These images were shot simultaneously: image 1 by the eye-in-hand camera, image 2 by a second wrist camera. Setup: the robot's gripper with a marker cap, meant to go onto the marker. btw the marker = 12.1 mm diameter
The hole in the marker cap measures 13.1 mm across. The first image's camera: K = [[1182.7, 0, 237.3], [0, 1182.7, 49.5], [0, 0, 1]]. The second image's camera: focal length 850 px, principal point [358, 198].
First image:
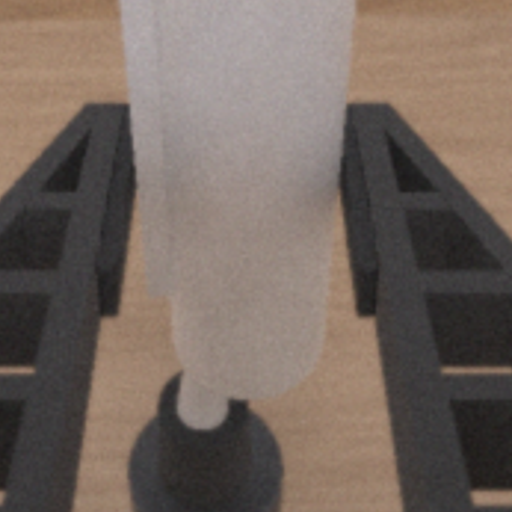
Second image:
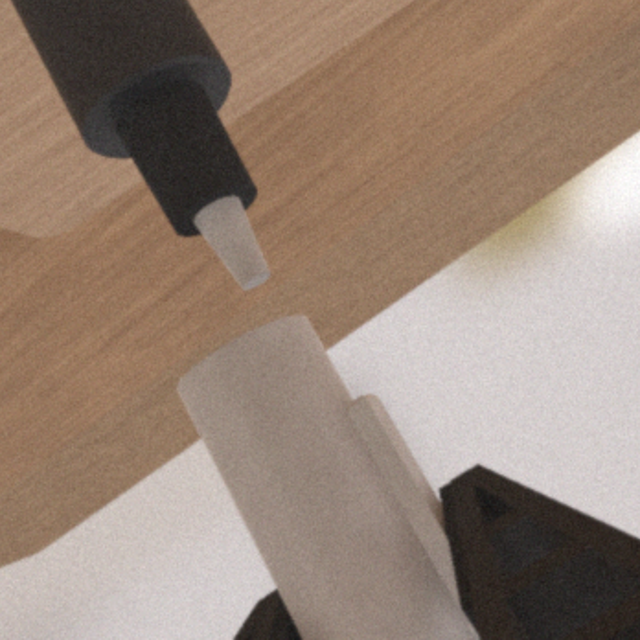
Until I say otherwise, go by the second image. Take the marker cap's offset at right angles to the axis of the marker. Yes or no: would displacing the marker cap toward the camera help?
Yes
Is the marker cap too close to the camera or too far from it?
Too far
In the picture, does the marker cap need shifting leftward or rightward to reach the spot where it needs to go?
It needs shifting rightward.
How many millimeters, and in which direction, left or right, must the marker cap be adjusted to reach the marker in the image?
5.2 mm, right
